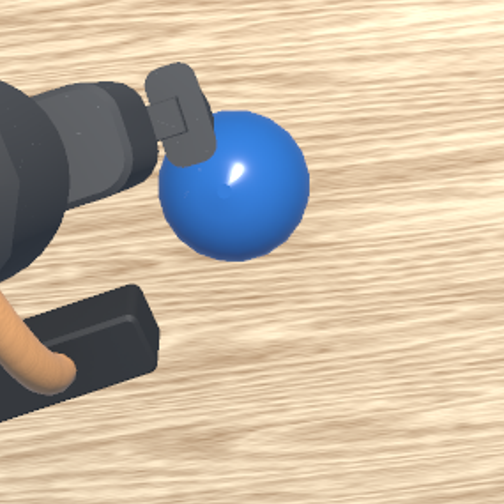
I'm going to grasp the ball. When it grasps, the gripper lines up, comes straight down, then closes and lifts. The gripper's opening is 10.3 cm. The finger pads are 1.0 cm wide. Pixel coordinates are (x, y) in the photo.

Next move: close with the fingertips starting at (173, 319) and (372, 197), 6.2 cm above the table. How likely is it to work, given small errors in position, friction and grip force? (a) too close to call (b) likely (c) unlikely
c
